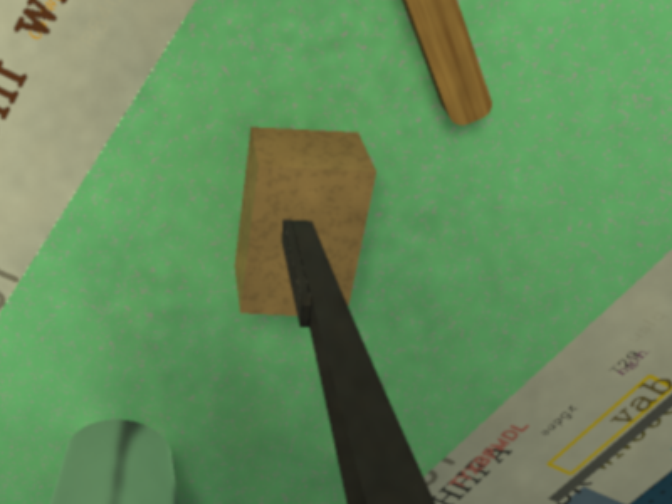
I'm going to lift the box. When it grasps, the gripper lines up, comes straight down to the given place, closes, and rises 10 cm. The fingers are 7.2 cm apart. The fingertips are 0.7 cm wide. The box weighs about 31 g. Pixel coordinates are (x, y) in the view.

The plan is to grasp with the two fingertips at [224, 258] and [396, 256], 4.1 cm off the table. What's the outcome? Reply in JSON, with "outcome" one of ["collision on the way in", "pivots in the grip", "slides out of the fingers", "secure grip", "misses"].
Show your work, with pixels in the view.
Way in: clear.
Between the pads: nothing. They close 0.8 cm short of it.
Answer: {"outcome": "misses"}
